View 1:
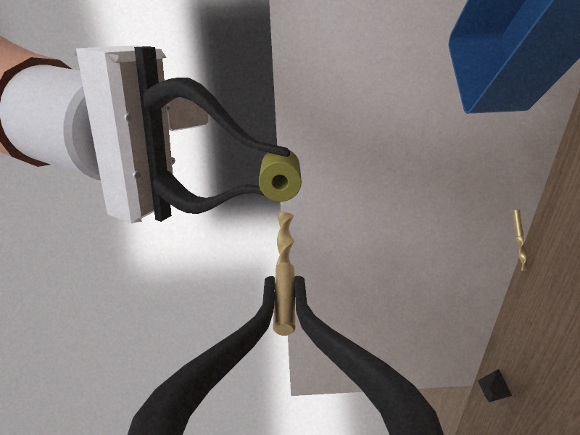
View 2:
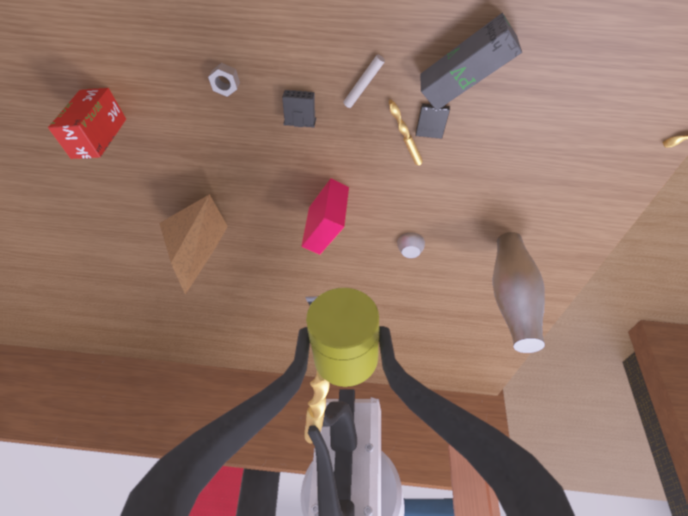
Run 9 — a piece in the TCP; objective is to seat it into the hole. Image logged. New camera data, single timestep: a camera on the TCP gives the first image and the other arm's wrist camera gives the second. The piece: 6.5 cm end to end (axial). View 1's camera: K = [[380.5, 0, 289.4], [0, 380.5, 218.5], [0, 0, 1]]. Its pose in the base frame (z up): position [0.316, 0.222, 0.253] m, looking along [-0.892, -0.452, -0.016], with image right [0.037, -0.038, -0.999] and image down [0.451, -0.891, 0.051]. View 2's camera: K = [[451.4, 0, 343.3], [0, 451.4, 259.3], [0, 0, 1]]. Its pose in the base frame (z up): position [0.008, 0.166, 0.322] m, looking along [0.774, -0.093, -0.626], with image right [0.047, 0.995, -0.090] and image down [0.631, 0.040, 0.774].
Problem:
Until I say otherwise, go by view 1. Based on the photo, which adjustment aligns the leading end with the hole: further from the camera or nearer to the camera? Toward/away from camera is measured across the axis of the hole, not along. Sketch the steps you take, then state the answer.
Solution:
View 1: leading end at [285, 215], hole at [280, 182]
View 2: leading end at [321, 372], hole at [345, 356]
Let g be the gap along the axis, d the offset away from view 1's camera, and s the offset to the right in view 1
s ≈ 3.0 mm
In view 1 it looks 15.0 mm out along the axis: 0.36 g + 0.93 d - 0.02 s = 15.0
In view 2 it looks 4.6 mm out along the axis: 0.48 g - 0.09 d - 0.87 s = 4.6
Solving: g = 16.8 mm, d = 9.7 mm
So: nearer

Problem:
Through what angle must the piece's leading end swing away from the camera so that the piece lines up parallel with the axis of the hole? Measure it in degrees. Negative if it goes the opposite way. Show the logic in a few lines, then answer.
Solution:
Leading end at [285, 215]
50 mm back along its center line: [284, 296]
If it were straight, that would be at [285, 280]
The difference has a component of 17.2 px further from the camera
At about 2.33 px/mm, that's 17.2 / 2.33 = 7.4 mm
Its tail end leans asin(7.4 / 50) = 9° that way, so its leading end points nearer to the camera
So: 9

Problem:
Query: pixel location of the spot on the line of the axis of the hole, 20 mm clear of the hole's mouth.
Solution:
[279, 199]

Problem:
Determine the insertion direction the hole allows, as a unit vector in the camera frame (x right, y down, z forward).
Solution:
[-0.01, -0.45, 0.89]

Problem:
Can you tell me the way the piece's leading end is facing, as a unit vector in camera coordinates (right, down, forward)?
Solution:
[0.00, -0.58, 0.82]

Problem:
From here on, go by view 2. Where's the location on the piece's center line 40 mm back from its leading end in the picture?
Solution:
[315, 415]

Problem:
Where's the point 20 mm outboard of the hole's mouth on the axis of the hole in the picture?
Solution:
[348, 384]

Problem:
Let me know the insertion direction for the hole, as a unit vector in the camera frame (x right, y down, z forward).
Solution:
[-0.04, -0.65, -0.76]

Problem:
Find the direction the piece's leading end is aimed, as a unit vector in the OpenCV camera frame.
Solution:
[0.10, -0.65, -0.75]

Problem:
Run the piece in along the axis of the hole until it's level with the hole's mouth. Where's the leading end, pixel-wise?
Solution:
[317, 348]

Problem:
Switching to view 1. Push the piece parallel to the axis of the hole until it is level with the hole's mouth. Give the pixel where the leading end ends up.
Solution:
[285, 200]

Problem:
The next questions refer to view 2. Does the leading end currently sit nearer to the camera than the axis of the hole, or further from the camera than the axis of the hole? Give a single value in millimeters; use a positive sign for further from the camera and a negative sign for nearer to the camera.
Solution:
4.5
